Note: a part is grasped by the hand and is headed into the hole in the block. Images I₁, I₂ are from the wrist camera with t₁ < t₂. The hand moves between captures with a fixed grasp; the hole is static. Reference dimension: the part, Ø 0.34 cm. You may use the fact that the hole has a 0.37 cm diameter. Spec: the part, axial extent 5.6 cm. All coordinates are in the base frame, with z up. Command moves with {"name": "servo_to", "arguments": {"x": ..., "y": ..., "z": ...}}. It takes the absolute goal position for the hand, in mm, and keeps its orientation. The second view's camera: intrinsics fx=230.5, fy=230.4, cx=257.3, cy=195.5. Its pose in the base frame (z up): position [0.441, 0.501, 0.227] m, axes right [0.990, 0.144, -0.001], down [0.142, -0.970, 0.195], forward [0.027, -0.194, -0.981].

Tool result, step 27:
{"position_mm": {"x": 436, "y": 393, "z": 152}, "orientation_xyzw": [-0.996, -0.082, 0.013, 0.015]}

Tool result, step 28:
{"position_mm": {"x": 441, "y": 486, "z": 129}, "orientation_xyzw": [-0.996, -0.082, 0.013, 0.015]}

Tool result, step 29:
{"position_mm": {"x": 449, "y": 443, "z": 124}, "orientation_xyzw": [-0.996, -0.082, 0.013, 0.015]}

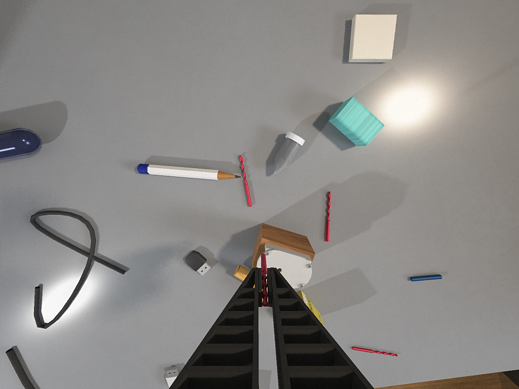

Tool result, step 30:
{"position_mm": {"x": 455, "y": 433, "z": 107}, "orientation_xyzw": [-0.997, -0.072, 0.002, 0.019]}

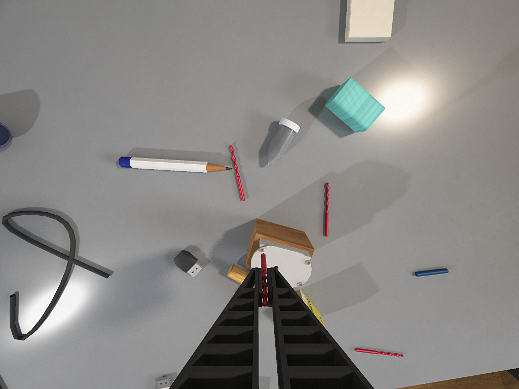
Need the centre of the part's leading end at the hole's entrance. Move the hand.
{"name": "servo_to", "arguments": {"x": 469, "y": 413, "z": 85}}
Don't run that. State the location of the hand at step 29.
{"x": 449, "y": 443, "z": 124}
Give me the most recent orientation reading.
[-0.997, -0.072, 0.002, 0.019]
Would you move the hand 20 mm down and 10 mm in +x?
{"name": "servo_to", "arguments": {"x": 465, "y": 433, "z": 87}}
